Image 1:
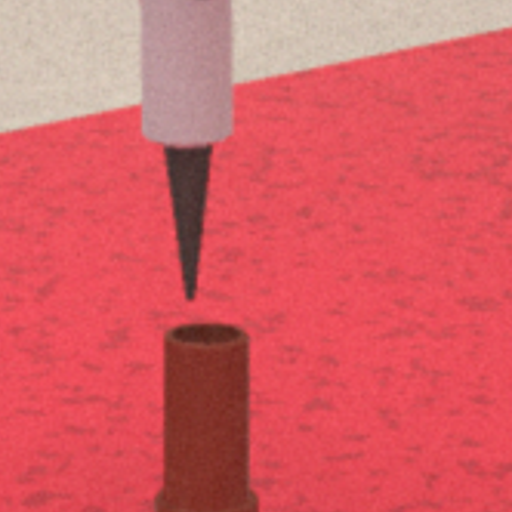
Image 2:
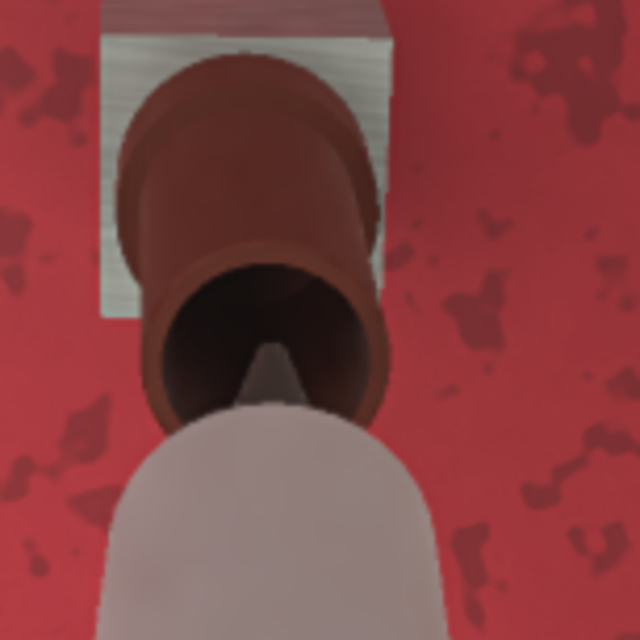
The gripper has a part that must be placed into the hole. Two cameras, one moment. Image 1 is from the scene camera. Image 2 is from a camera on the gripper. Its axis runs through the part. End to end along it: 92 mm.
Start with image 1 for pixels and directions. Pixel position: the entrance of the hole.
[206, 334]
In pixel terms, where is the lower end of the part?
[190, 299]
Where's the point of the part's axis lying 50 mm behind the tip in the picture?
[186, 70]
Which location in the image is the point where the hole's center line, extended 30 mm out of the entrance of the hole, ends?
[205, 197]
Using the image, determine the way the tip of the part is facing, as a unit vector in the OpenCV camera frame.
[0.06, 0.95, 0.31]
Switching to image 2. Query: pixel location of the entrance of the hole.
[265, 364]
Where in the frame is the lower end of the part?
[271, 357]
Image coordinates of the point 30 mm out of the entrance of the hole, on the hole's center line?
[285, 526]
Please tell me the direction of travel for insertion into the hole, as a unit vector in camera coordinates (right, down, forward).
[-0.04, -0.48, 0.88]
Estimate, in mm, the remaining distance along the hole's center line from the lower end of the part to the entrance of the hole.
8 mm
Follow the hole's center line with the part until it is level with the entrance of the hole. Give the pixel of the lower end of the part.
[267, 319]
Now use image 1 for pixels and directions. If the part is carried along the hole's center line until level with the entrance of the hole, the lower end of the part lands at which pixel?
[190, 335]
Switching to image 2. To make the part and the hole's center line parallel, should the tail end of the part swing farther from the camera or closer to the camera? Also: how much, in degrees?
Farther, 2°
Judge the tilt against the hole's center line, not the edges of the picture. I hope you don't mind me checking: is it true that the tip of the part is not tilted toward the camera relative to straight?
Yes
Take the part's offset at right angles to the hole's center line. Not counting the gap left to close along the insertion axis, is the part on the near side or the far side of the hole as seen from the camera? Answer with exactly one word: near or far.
near
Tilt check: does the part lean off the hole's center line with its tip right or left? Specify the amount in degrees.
Right, 2°
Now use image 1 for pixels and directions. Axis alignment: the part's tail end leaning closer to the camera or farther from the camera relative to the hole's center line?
Closer
